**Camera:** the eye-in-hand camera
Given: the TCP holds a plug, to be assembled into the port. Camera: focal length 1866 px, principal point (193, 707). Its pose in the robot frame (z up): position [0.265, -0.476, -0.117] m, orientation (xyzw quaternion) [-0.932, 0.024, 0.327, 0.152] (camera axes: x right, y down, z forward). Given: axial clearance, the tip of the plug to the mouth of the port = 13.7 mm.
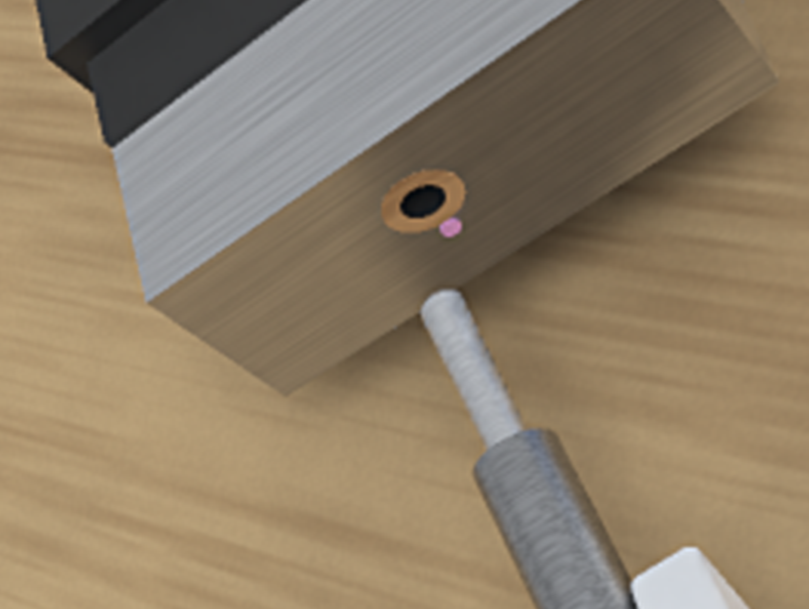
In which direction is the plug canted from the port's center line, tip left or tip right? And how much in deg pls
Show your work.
Tip at (438, 300)
30 mm back along its center line: (571, 571)
If it were straight, that would be at (525, 576)
The difference has a component of 45.6 px right
At about 12.21 px/mm, that's 45.6 / 12.21 = 3.7 mm
Its rear end leans asin(3.7 / 30) = 7° that way, so its tip points left
Answer: 7° left
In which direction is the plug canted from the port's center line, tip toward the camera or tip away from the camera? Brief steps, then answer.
If it were straight, the plug would be seen about 52° from end-on
It's seen about 57° from end-on
Its rear end leans 57 - 52 = 5° away from the camera, so its tip points toward the camera
Answer: toward
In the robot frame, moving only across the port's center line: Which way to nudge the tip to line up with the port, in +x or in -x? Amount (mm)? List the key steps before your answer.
Move right ≈ 1.4 mm, along [0.89, 0.28, -0.36]
Move away from the camera ≈ 2.6 mm, along [-0.34, -0.11, -0.93]
x: 1.4 × 0.89 + 2.6 × -0.34 = 0.4 mm
Answer: 0.4 mm +x
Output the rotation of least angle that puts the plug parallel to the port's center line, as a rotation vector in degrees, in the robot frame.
[-6, -2, -5]
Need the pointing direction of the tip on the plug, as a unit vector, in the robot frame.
[-0.38, 0.92, 0.11]
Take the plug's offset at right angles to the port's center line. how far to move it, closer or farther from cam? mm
farther, 2.6 mm
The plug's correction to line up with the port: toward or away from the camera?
Away
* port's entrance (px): (423, 201)
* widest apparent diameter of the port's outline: 48 px
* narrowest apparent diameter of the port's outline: 31 px
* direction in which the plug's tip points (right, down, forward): [-0.32, -0.85, 0.42]
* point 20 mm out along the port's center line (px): (475, 365)
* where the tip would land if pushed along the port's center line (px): (403, 189)
